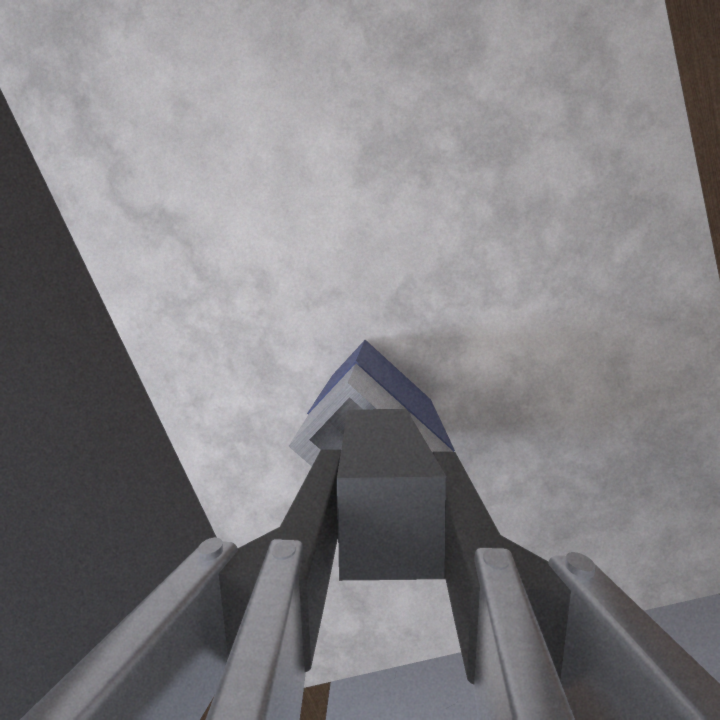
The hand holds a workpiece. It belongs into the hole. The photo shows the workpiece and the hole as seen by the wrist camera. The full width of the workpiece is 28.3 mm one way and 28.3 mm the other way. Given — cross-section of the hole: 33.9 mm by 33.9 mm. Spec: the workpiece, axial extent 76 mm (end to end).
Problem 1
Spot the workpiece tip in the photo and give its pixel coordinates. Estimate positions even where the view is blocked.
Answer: (377, 437)
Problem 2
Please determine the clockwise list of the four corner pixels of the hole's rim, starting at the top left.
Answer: (349, 397), (395, 438), (354, 478), (309, 439)
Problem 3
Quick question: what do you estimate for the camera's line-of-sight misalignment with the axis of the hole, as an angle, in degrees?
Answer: 24°
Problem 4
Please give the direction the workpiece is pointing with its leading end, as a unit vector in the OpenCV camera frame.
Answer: [0.00, -0.09, 1.00]
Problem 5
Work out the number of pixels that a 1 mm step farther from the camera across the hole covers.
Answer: 1.7
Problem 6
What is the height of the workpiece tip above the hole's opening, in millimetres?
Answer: 20 mm
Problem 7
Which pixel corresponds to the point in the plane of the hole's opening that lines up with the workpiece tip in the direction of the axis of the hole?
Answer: (377, 422)
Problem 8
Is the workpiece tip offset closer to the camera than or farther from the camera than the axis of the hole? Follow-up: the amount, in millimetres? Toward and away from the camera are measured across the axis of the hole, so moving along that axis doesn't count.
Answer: closer, 12 mm
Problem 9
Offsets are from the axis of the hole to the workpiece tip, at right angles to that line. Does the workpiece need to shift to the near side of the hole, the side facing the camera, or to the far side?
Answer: far
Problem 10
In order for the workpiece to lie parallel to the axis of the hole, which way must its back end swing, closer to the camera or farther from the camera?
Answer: farther
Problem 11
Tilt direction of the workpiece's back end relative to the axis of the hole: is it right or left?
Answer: right
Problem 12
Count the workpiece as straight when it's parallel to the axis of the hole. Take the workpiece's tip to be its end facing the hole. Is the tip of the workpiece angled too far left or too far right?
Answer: Too far left
